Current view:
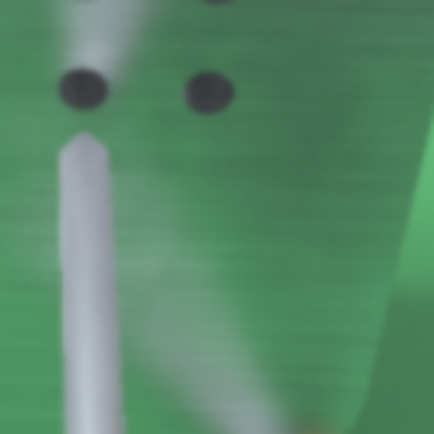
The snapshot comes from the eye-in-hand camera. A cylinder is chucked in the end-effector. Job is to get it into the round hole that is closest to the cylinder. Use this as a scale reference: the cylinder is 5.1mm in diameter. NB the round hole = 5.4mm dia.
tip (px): [83, 140]
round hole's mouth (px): [82, 89]
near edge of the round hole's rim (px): [84, 67]
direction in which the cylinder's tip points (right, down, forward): [0.00, -0.76, 0.65]
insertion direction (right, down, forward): [0.07, -0.73, 0.68]
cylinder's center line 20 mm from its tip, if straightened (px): [73, 265]
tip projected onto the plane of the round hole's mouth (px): [84, 123]

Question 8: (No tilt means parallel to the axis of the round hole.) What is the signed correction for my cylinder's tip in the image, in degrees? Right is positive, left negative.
4°

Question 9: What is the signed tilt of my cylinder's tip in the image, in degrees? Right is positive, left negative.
-4°

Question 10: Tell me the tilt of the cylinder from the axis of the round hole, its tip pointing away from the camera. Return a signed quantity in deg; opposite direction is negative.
-3

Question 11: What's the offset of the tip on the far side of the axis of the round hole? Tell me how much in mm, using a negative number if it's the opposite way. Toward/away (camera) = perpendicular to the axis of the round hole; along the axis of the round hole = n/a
4.3

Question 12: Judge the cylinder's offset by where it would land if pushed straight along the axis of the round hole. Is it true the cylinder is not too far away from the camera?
No
